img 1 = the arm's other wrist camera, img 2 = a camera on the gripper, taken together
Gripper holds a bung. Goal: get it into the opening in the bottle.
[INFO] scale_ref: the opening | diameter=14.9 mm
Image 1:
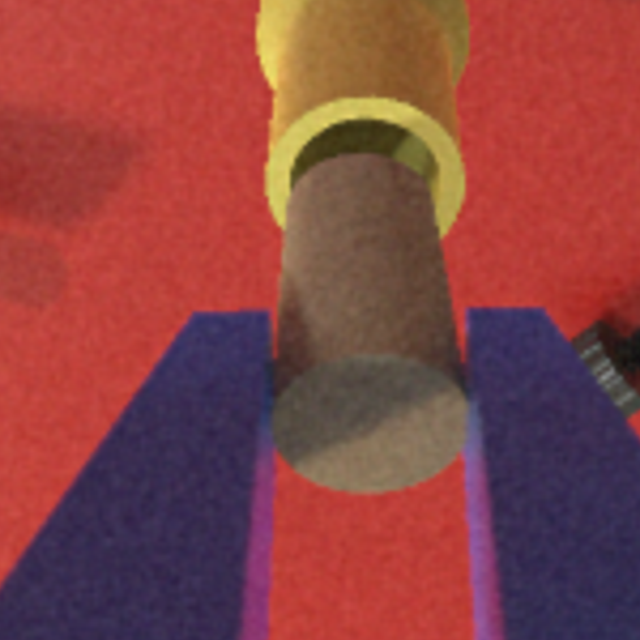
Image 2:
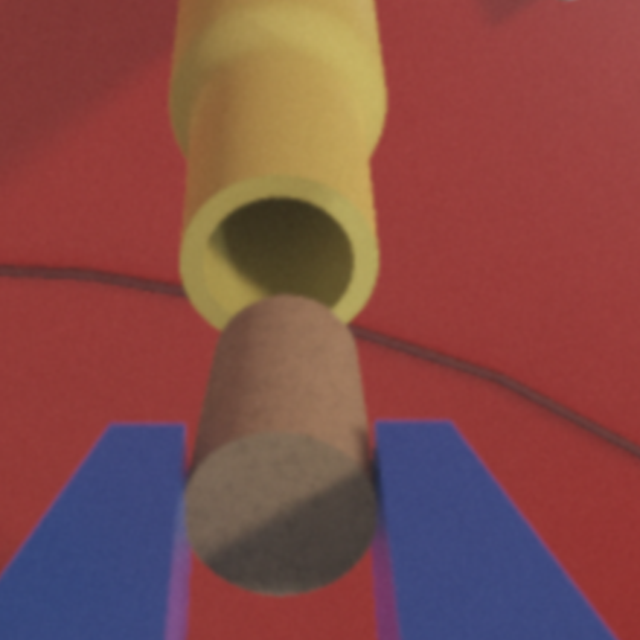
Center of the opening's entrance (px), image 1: [365, 185]
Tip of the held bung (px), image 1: [360, 213]
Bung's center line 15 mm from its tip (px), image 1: [365, 325]
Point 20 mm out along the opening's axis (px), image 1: [367, 299]
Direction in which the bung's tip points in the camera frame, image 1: [-0.03, -0.73, 0.69]
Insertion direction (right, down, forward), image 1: [0.00, -0.63, 0.77]
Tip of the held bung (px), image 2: [285, 361]
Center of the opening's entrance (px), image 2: [279, 264]
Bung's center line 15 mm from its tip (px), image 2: [282, 442]
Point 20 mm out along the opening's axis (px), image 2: [280, 383]
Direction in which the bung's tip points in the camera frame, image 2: [0.03, -0.57, 0.82]
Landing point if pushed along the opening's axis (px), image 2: [284, 296]
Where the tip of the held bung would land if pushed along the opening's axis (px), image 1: [359, 153]
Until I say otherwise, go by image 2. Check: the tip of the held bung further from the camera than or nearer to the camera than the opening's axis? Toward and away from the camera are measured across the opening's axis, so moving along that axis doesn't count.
Further
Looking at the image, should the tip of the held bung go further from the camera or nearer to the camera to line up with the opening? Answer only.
Nearer
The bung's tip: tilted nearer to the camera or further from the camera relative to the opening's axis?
Further
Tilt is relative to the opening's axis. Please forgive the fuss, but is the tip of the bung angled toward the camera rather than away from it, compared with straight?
No
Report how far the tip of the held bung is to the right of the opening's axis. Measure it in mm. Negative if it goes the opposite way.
0.5
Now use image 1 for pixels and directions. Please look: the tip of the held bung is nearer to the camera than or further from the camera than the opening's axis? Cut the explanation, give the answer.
Nearer
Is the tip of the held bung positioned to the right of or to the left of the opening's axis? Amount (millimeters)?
Left, 0.5 mm
